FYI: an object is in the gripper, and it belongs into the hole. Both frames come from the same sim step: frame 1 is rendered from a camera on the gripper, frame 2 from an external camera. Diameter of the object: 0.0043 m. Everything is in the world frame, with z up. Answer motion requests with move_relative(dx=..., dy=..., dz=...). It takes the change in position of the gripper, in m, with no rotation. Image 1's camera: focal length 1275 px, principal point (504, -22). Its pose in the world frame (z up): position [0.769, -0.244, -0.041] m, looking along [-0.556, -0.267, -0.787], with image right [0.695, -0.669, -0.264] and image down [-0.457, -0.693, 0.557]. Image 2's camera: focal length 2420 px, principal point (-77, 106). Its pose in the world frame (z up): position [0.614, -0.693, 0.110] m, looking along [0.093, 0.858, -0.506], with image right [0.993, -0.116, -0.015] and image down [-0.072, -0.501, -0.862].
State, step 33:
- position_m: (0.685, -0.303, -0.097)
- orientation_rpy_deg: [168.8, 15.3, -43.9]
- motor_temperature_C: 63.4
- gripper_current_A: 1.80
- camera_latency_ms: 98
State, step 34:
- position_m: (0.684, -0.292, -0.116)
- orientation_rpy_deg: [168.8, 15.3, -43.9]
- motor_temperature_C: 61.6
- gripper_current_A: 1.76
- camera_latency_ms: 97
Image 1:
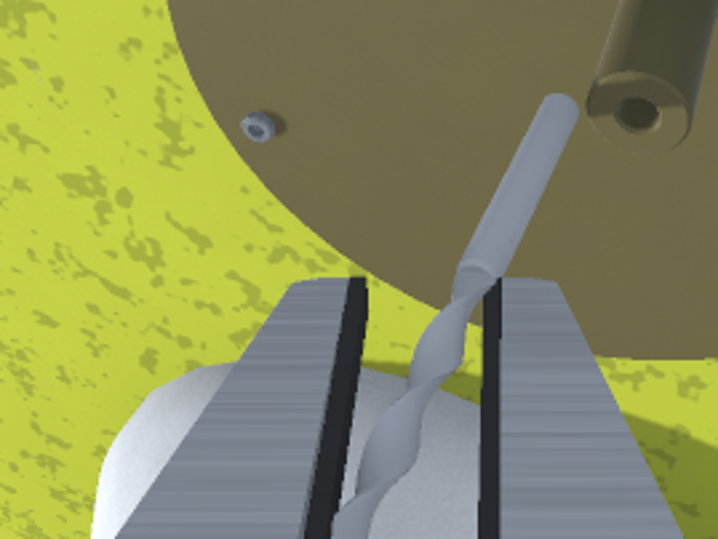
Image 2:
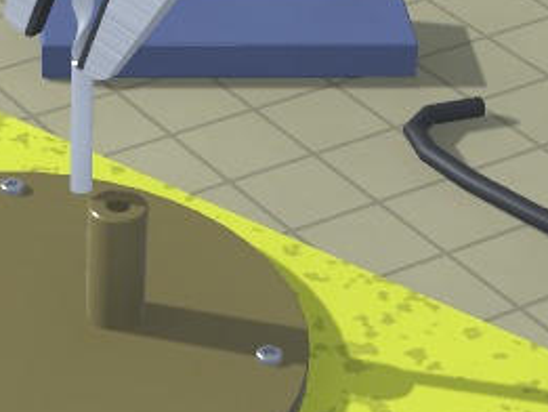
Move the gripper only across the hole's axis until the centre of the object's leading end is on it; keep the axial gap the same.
move_relative(dx=0.006, dy=-0.006, dz=0.000)
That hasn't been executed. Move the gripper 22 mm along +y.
move_relative(dx=0.000, dy=0.022, dz=0.000)
